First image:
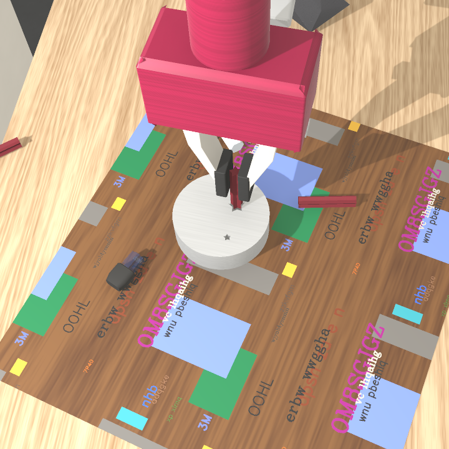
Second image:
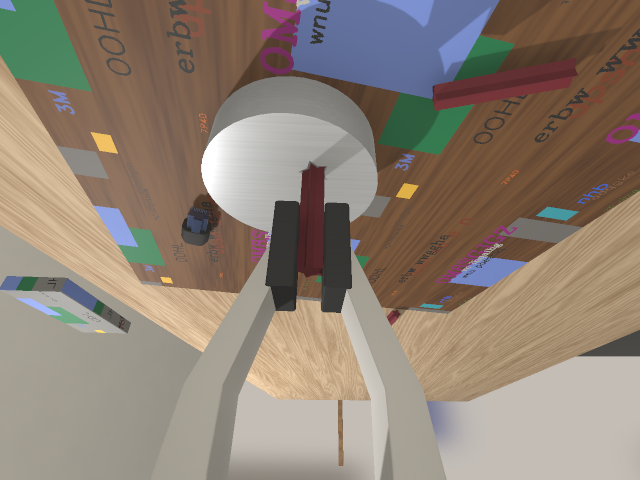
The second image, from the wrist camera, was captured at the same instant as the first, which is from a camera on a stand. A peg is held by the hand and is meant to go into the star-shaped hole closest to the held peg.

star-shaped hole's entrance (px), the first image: [236, 205]
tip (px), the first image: [236, 204]
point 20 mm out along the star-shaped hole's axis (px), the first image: [236, 192]
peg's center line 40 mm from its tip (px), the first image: [235, 177]
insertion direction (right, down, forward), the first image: [0.04, 0.49, 0.87]
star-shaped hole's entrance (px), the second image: [314, 172]
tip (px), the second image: [314, 171]
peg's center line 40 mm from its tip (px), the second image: [311, 250]
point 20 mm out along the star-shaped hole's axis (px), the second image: [313, 208]
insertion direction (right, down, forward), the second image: [0.02, -0.84, 0.54]
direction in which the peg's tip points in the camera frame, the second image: [0.02, -0.84, 0.54]
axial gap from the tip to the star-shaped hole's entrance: 0 mm
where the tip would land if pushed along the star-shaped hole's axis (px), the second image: [314, 171]
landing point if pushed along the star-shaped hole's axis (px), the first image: [237, 204]

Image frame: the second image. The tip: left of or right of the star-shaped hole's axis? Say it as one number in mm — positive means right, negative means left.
0
